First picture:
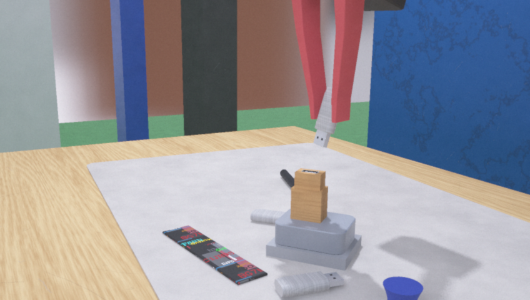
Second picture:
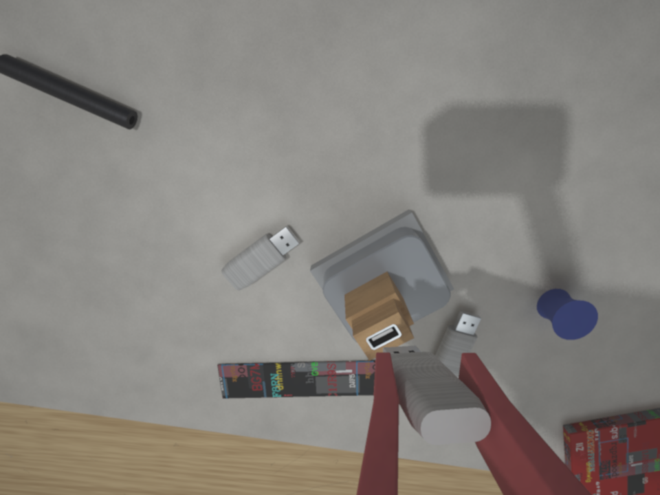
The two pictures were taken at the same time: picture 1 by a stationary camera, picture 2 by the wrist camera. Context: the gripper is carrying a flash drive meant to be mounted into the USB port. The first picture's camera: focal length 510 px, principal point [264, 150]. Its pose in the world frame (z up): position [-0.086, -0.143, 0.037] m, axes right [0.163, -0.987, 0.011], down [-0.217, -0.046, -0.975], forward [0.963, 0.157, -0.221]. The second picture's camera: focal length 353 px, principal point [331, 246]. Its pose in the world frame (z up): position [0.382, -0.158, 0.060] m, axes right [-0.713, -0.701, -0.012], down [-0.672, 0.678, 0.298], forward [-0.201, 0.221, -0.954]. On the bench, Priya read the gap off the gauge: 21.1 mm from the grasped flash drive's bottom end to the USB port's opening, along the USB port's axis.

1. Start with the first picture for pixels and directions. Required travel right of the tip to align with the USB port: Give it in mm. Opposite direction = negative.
-6.9

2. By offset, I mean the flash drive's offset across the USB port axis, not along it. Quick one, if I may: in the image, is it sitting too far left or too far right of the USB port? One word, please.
right

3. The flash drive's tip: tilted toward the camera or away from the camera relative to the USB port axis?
toward

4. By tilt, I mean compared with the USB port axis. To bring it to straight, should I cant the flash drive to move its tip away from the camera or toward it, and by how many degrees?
Tip away from the camera, 5°

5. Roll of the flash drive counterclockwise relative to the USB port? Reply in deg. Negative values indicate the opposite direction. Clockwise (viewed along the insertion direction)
-30

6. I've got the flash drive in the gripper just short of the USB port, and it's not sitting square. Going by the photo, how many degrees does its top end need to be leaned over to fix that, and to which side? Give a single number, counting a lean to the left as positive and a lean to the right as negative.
14°

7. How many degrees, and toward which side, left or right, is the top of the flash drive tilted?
14 degrees, right

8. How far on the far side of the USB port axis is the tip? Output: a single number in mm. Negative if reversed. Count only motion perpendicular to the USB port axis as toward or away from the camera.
2.6

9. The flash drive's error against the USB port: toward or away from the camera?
Away
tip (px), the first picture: [319, 145]
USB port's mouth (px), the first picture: [310, 171]
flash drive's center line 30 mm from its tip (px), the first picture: [330, 109]
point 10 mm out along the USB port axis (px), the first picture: [310, 159]
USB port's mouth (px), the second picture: [383, 337]
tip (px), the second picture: [399, 352]
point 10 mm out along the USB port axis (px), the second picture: [386, 351]
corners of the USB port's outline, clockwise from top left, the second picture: [367, 339], [393, 325], [399, 334], [373, 348]
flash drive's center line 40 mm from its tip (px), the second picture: [444, 411]
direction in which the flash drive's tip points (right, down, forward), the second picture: [-0.08, -0.06, 0.99]
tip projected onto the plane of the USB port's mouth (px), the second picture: [390, 322]
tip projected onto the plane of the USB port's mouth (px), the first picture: [318, 171]
